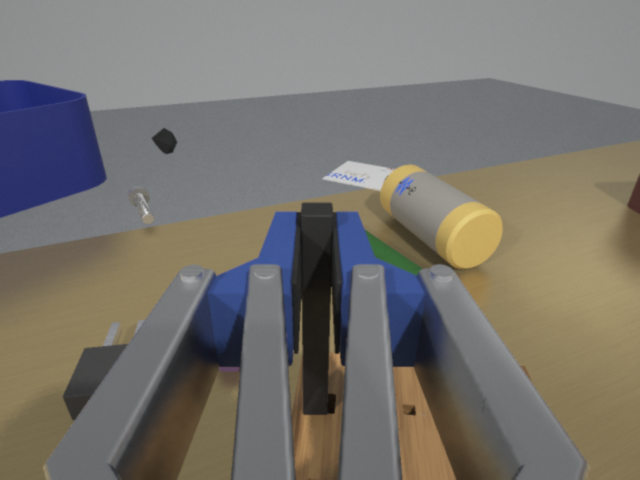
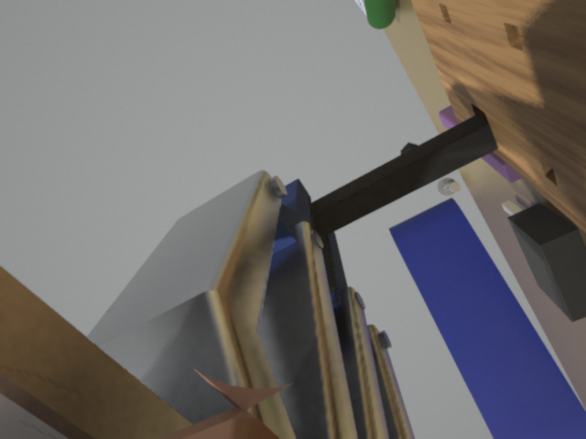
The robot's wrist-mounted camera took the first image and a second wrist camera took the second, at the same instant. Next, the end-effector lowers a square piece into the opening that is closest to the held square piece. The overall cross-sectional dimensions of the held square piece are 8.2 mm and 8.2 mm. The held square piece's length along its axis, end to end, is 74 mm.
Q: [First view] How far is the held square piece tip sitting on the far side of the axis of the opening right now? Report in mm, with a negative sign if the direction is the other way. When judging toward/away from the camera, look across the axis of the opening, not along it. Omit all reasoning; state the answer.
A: -1
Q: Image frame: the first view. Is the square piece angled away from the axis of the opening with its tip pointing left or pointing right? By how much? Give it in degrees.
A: 0°
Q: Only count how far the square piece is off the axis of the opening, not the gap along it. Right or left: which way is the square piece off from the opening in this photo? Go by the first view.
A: It's off to the left.
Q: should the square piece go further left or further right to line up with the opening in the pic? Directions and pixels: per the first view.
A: further right
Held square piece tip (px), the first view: [315, 405]
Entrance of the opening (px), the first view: [323, 402]
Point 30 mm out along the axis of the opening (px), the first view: [324, 336]
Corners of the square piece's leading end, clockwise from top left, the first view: [303, 395], [326, 395], [327, 415], [302, 415]
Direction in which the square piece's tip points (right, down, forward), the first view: [-0.01, 0.87, 0.49]
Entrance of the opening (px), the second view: [482, 120]
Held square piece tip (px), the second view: [486, 131]
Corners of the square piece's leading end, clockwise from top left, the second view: [475, 114], [488, 122], [498, 149], [485, 139]
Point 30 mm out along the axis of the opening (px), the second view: [377, 177]
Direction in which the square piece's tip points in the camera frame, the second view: [0.85, -0.45, -0.26]
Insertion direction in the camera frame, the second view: [0.85, -0.46, -0.26]
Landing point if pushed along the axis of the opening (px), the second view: [487, 131]
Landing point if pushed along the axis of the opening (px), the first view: [315, 405]
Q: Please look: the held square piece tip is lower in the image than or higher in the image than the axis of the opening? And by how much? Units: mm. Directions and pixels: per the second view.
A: Lower, 3 mm
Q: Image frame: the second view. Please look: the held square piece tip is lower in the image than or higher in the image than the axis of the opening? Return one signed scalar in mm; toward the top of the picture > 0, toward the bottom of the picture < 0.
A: -3
